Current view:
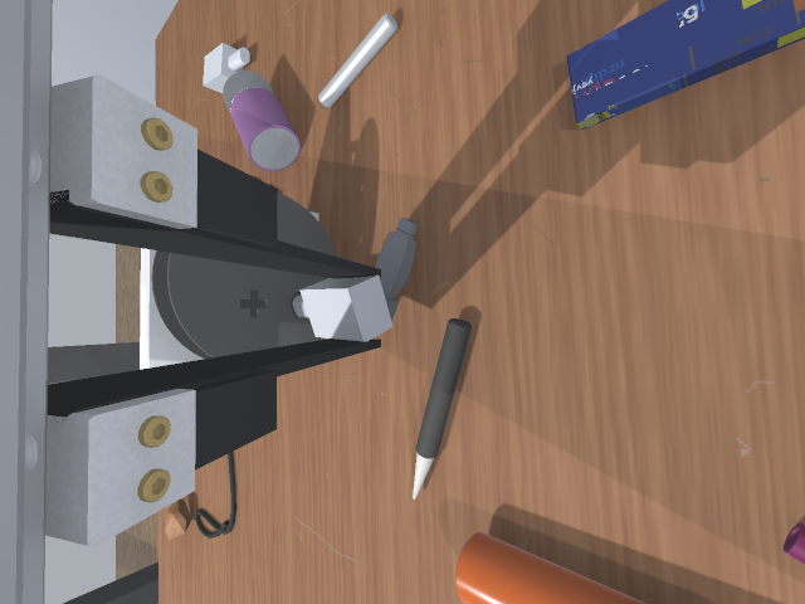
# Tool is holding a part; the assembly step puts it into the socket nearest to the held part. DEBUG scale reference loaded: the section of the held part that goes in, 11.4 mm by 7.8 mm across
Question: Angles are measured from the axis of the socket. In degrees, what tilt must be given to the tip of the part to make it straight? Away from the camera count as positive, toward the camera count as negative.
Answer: -4°

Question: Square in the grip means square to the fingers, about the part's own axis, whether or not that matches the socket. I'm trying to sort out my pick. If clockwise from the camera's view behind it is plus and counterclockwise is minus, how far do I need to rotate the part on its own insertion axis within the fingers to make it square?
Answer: 21°

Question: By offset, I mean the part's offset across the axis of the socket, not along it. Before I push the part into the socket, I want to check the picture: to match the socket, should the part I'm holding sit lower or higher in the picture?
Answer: higher

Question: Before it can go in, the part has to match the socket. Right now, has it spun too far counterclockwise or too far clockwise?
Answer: counterclockwise

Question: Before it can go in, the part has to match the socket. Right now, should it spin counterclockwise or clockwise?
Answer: clockwise

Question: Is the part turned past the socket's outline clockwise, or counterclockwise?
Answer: counterclockwise
